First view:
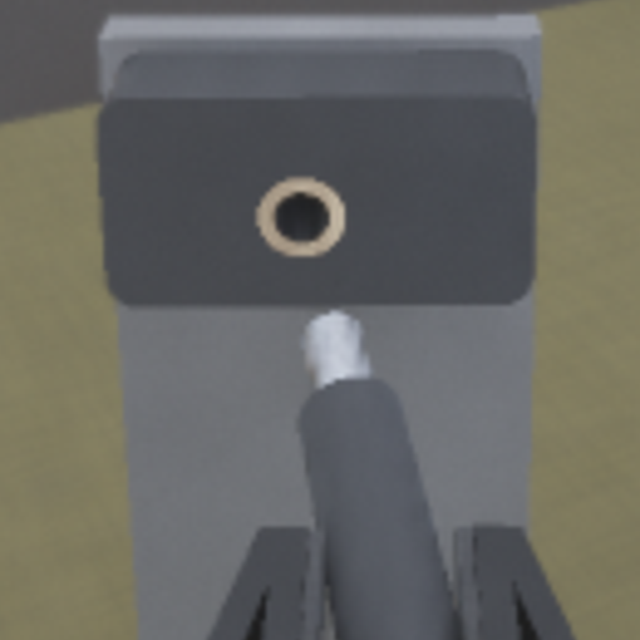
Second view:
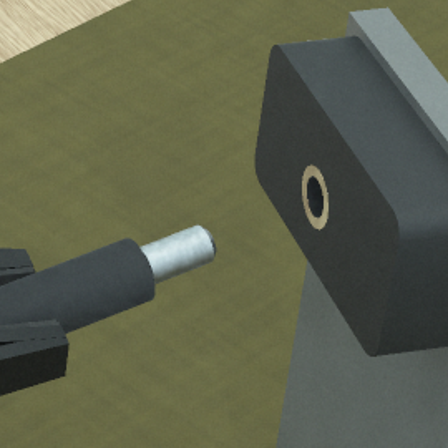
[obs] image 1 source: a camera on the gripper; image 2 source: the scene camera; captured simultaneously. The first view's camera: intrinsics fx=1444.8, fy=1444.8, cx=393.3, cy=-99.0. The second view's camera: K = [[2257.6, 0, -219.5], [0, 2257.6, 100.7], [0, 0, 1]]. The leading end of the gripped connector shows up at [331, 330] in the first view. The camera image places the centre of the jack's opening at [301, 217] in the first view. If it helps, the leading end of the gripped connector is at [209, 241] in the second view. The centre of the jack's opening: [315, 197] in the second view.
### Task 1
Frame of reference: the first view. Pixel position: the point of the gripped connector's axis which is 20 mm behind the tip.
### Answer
[368, 498]
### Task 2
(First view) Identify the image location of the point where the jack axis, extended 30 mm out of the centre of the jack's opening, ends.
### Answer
[282, 394]
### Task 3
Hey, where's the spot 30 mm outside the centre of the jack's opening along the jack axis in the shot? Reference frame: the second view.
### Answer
[109, 222]
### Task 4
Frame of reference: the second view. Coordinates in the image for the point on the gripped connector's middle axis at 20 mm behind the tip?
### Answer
[80, 291]
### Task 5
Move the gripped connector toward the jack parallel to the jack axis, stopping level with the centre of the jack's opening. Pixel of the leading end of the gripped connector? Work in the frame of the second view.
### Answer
[322, 227]
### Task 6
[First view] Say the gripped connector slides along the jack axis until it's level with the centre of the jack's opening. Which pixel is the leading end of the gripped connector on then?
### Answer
[336, 240]
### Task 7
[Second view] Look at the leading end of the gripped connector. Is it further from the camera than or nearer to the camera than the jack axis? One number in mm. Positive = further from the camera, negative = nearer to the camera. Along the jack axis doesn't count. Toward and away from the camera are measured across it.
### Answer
-1.1
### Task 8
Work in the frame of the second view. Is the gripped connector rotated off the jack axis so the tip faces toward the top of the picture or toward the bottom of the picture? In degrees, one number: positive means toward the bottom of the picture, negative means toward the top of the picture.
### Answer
-13
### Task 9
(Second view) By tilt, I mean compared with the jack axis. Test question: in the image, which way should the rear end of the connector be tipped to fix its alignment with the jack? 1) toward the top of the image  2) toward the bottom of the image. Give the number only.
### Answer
1
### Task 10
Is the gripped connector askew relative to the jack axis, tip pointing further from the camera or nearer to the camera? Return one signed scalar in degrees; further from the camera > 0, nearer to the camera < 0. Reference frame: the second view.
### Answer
3
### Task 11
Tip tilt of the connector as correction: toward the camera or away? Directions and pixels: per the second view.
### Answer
As correction, the tip should be tilted 3° toward the camera.
